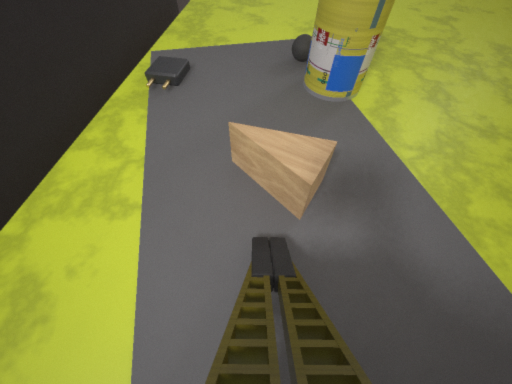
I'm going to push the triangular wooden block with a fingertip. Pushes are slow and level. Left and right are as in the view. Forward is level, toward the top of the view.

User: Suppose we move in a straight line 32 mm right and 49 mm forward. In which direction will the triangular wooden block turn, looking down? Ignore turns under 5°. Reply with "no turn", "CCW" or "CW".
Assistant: CCW

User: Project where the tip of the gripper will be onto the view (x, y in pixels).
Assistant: (306, 186)

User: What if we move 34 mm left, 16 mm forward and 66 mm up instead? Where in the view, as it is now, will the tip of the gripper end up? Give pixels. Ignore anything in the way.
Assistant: (203, 155)
